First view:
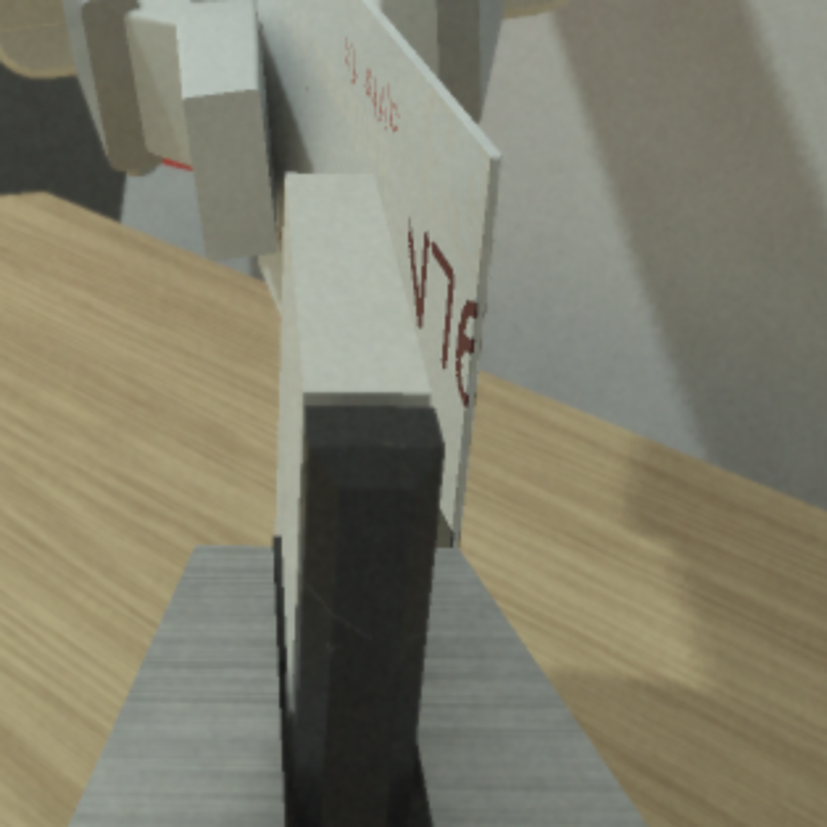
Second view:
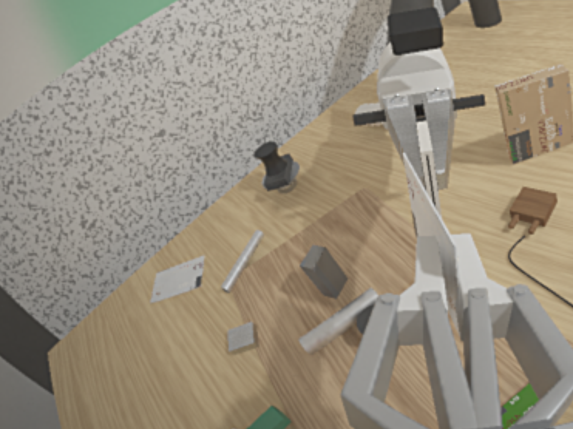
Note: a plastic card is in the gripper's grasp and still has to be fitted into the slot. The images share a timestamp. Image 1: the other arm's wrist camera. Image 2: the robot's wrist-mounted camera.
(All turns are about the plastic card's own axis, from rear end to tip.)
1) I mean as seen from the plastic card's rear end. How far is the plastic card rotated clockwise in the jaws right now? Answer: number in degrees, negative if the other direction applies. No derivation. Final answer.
-6
